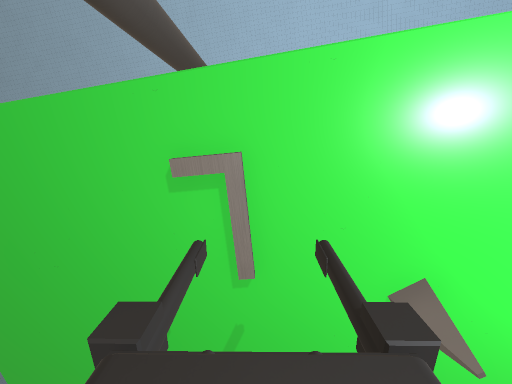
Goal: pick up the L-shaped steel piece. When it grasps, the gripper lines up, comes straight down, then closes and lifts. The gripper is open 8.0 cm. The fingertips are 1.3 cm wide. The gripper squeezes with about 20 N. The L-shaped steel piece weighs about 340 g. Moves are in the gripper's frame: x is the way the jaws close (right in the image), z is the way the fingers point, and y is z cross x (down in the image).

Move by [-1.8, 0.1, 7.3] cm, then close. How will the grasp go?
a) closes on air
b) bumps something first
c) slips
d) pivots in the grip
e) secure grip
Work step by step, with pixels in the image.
Open fingertips: [205, 213] and [281, 213]
Their height above the table: 1.5 cm
Way in: clear.
Between the pads: nothing. They close 0.4 cm short of it.
Answer: a

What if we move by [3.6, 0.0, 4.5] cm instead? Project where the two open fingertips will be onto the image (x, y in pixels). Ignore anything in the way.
[256, 223] and [342, 222]

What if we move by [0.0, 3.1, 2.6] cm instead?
[215, 263] and [306, 263]
